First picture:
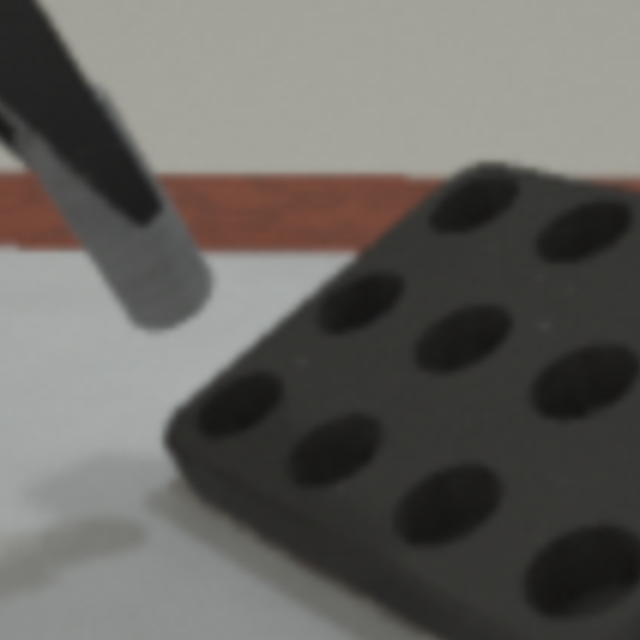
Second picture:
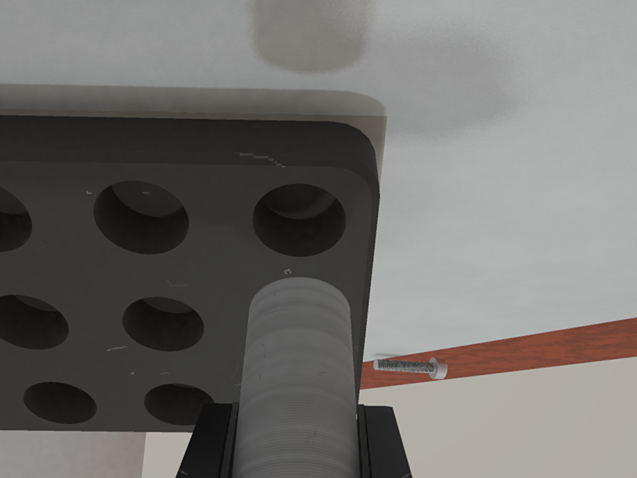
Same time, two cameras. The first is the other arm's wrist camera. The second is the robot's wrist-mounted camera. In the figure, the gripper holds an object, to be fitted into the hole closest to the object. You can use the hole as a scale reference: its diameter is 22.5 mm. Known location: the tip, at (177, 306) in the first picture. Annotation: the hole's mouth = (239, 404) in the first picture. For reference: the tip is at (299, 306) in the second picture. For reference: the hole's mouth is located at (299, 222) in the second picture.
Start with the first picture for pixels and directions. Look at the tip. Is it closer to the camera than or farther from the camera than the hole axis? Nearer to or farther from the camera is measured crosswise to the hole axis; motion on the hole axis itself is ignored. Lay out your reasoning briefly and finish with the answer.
The first picture: tip at (177, 306), hole at (239, 404)
The second picture: tip at (299, 306), hole at (299, 222)
Let g be the gap along the axis, d the offset away from the first picture's camera, and s the offset to the right in the first picture
s ≈ -0.7 mm
In the first picture it looks 24.5 mm out along the axis: 0.86 g + 0.51 d = 24.5
In the second picture it looks 0.8 mm across the axis (right is positive): 0.96 d - 0.29 s = 0.8
Solving: g = 28.1 mm, d = 0.6 mm
Answer: farther
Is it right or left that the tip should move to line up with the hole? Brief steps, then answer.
Tip at (177, 306), hole at (239, 404)
Gap along the axis ≈ 28.0 mm
Pushed straight in, it lands at (236, 405)
Its miss has a component of 3.0 px left
Scale that way ≈ 4.45 px/mm
Offset = 3.0 / 4.45 = 0.7 mm
Answer: right
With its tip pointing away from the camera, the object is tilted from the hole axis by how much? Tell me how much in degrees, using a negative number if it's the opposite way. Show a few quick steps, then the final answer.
If it were straight, the object would be seen about 64° from end-on
It's seen about 64° from end-on
Its rear end leans 64 - 64 = 0°
Answer: 0
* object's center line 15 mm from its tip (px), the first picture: (142, 249)
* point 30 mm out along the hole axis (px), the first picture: (176, 298)
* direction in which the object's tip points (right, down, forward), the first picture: [0.42, 0.64, 0.64]
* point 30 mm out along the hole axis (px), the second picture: (295, 315)
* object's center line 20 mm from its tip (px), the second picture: (298, 387)
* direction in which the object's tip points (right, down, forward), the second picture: [-0.01, -0.64, 0.77]
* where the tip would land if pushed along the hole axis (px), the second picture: (302, 220)
